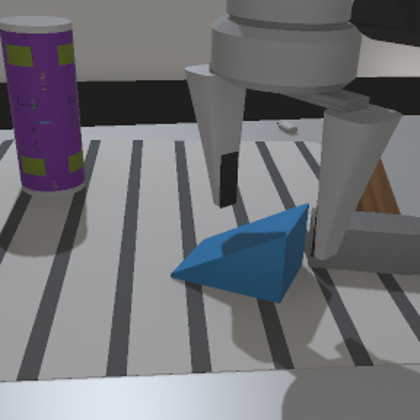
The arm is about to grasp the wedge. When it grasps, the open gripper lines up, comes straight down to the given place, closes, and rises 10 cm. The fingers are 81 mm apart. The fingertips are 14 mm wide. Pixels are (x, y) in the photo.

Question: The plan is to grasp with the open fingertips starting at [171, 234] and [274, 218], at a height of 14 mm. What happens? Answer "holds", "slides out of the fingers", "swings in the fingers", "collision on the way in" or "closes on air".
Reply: closes on air
